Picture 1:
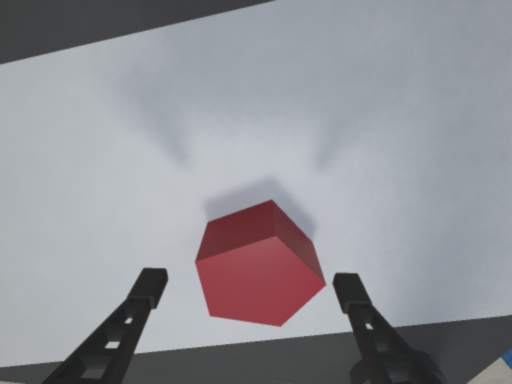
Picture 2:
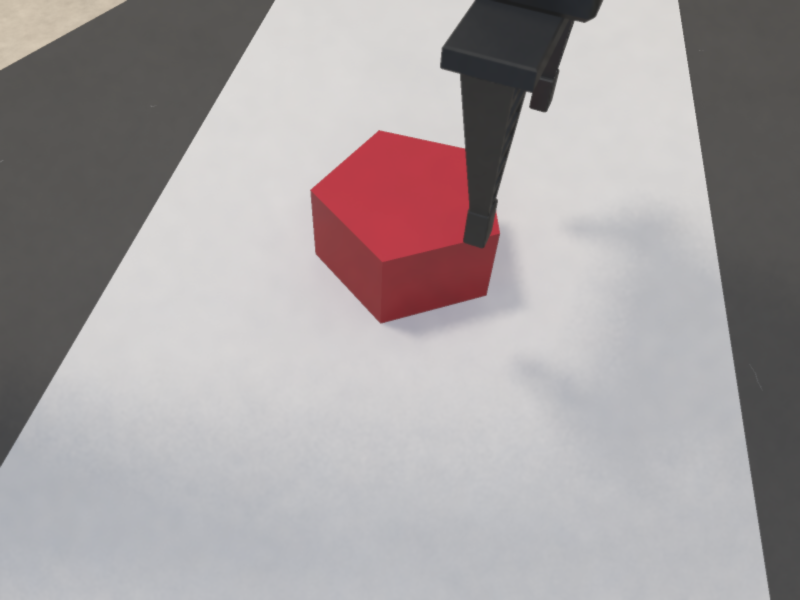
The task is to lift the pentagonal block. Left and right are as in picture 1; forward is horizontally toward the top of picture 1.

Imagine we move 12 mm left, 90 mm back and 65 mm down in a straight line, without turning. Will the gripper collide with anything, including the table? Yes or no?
Yes
